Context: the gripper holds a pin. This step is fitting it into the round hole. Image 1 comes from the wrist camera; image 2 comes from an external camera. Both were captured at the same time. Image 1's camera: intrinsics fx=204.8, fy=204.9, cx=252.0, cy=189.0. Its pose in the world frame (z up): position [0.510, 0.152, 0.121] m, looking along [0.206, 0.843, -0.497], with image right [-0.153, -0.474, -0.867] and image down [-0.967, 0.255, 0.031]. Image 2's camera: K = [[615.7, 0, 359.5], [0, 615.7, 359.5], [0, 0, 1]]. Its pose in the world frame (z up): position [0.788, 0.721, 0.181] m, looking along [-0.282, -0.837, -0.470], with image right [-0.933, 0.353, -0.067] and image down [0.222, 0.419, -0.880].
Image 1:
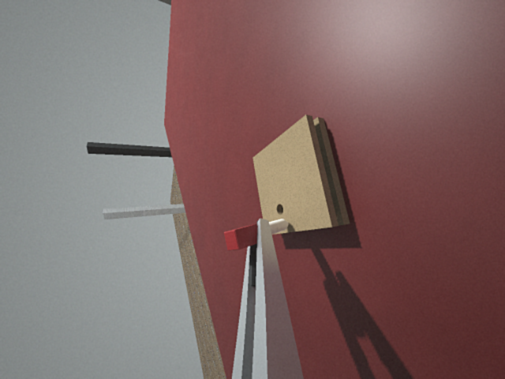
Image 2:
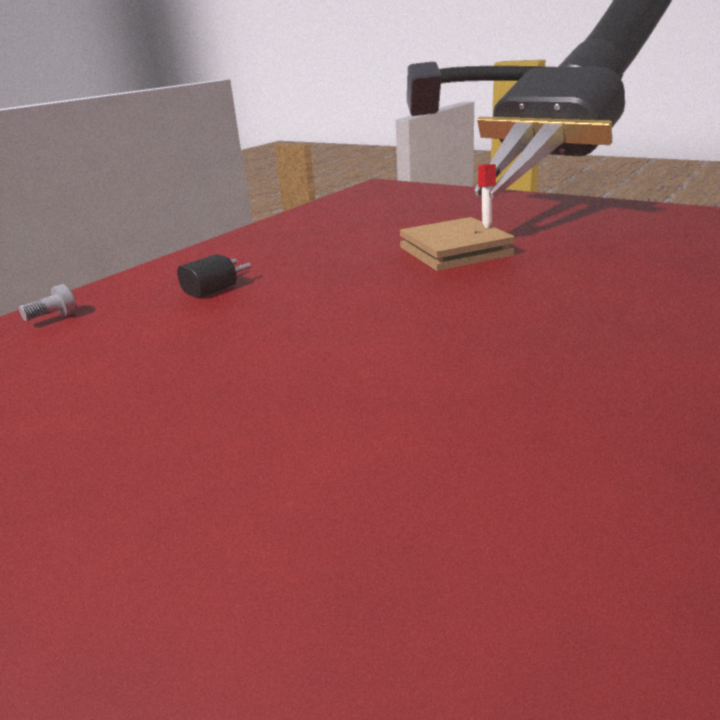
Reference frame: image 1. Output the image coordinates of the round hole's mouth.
(279, 209)
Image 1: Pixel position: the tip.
(286, 223)
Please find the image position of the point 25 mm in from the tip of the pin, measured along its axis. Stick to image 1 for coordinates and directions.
(263, 230)
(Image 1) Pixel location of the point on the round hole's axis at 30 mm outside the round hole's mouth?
(245, 212)
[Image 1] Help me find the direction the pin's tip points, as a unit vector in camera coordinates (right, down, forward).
[0.72, -0.07, 0.69]
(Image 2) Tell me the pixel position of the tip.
(487, 227)
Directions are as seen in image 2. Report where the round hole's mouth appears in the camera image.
(479, 232)
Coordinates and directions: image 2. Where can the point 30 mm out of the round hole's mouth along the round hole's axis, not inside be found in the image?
(479, 196)
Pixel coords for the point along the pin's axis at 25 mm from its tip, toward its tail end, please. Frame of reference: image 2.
(487, 197)
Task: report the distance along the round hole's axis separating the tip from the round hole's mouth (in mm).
0.5
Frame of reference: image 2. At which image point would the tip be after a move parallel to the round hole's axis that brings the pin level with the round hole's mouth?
(487, 228)
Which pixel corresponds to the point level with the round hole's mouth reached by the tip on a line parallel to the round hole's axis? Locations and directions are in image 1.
(287, 223)
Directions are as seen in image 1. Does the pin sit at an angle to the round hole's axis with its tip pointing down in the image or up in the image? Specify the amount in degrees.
5° up
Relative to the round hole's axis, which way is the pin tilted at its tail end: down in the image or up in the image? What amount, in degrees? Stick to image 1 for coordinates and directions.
5° down
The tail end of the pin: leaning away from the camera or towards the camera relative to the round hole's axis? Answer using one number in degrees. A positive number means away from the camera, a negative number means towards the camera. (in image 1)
-14
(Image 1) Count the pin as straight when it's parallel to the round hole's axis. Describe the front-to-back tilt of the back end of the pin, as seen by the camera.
Leaning toward the camera
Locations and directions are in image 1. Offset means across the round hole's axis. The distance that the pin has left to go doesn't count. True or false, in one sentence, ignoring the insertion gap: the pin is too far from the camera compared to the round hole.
False, it is not too far from the camera.
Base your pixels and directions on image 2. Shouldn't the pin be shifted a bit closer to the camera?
Yes
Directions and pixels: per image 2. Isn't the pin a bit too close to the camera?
No
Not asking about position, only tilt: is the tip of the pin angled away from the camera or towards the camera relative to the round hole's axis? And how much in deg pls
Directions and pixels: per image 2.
14° towards
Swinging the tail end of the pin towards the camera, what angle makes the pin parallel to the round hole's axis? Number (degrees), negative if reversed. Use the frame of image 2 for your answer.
+14
